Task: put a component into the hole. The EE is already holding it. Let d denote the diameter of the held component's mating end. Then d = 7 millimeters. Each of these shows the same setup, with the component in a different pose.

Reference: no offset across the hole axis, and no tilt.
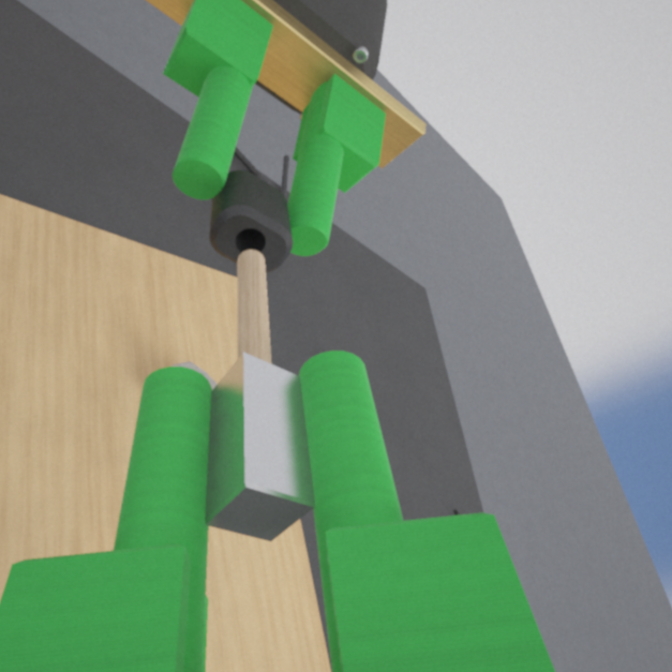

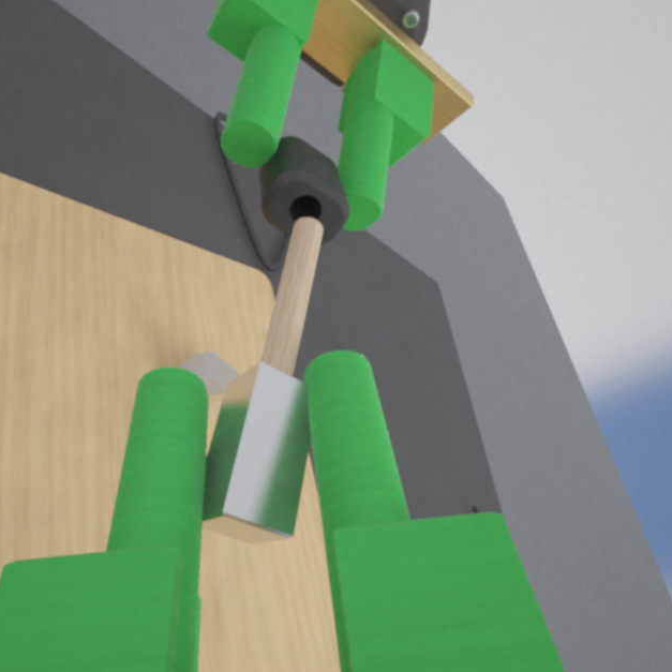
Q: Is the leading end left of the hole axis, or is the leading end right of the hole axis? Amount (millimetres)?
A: 0 mm
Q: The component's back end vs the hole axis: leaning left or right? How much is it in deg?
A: left, 17.0°
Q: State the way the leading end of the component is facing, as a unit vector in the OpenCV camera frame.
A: [0.17, -0.84, 0.51]

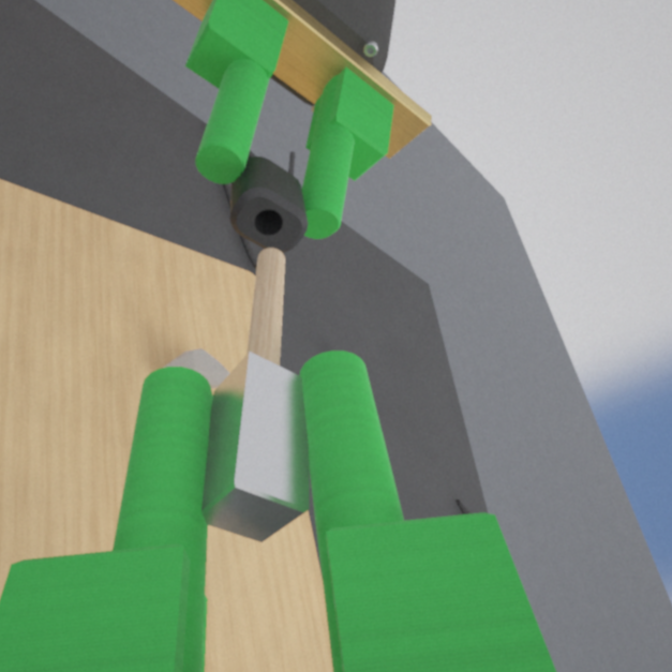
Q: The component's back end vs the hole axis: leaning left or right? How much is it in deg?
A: left, 5.1°
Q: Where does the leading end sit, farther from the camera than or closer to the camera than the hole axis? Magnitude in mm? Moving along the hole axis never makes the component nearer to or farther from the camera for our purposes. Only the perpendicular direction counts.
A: closer, 2 mm
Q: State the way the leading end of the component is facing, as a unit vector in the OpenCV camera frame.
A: [0.01, -0.71, 0.71]
